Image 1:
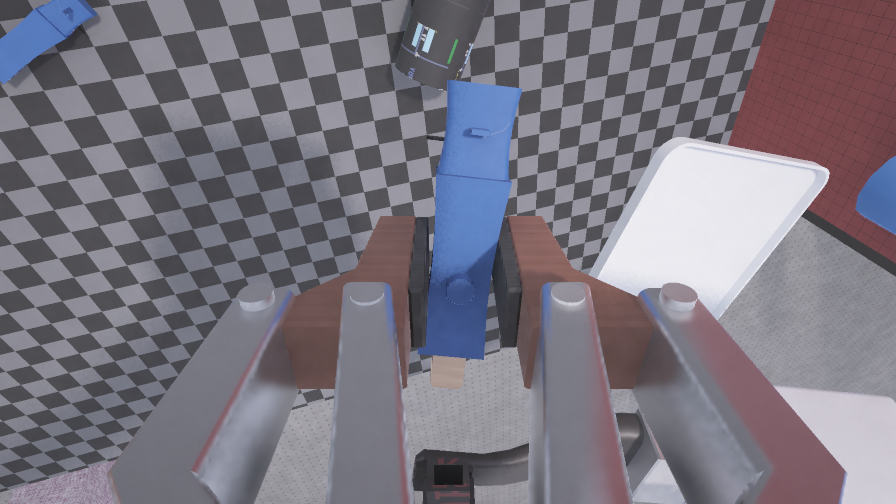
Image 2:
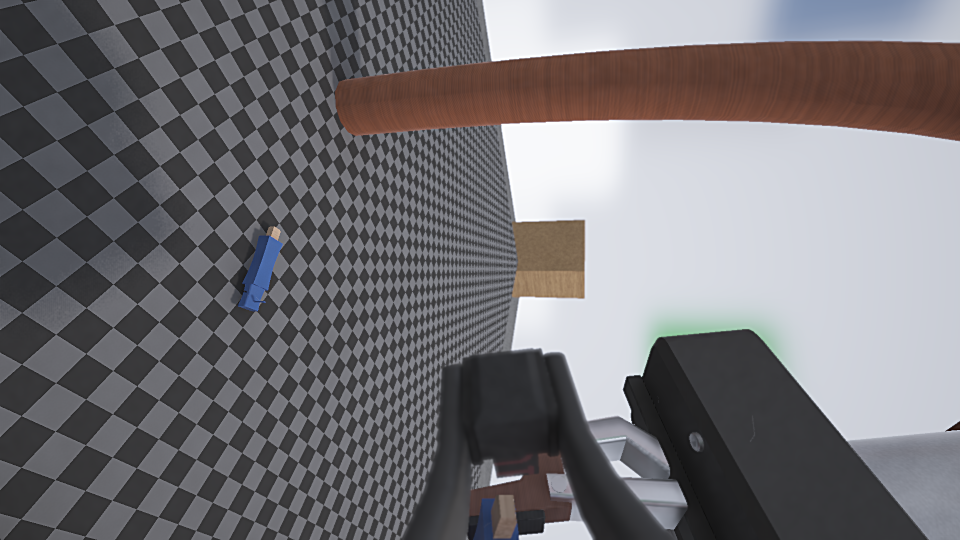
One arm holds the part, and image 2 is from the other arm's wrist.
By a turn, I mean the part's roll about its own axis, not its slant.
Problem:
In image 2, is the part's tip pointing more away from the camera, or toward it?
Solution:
toward
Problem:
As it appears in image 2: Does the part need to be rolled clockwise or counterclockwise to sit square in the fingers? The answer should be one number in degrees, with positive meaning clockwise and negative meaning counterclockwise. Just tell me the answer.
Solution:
-0.8
